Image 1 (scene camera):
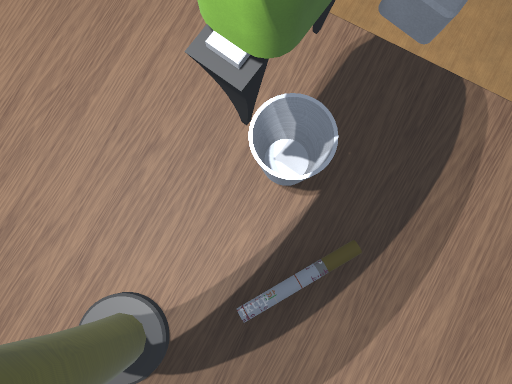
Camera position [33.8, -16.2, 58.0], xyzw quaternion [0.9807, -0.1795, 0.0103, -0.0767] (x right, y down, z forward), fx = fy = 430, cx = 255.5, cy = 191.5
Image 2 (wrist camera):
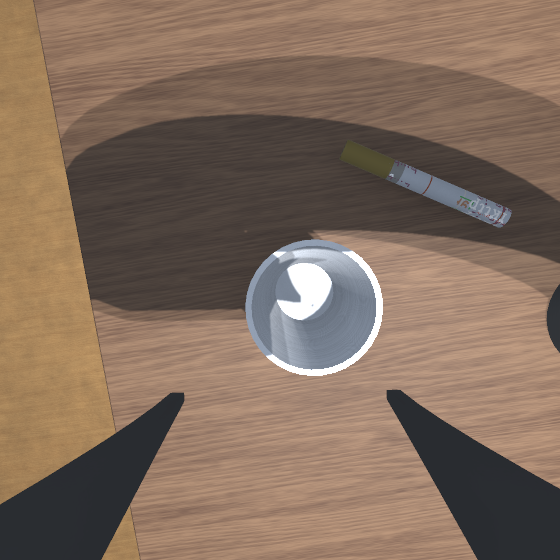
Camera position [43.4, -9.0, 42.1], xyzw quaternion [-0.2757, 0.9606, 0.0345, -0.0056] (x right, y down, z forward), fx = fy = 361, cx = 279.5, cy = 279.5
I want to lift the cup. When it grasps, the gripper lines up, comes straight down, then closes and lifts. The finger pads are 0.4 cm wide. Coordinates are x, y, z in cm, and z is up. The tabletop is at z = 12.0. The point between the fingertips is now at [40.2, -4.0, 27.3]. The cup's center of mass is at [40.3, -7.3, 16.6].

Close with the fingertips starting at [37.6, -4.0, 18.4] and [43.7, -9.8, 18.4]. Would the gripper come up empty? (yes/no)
no
